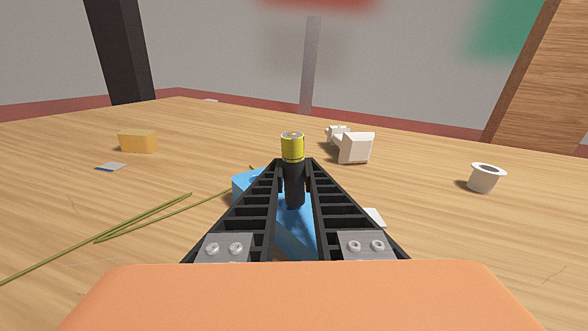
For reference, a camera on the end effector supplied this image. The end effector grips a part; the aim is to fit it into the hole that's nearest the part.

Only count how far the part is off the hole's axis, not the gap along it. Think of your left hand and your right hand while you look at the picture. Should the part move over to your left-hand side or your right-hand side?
It should move over to the left-hand side.

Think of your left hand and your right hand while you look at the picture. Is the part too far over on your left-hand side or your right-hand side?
It's too far over on the right-hand side.

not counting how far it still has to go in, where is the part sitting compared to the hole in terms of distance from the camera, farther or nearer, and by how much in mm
nearer, 2.6 mm

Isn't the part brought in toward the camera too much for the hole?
Yes

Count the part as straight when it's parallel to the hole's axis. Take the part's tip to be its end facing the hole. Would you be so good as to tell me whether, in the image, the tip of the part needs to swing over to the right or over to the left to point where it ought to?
It needs to swing 7° over to the left.
